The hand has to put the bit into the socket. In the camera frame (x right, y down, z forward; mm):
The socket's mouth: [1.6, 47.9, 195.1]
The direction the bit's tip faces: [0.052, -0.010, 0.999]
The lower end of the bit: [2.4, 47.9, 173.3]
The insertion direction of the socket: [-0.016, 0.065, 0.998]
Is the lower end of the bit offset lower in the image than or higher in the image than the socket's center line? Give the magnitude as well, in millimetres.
1.4 mm lower

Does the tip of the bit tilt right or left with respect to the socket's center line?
Right

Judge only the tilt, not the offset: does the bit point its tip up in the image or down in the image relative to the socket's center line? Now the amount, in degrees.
4 degrees up

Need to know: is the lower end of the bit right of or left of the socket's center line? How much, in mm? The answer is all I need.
0.5 mm right
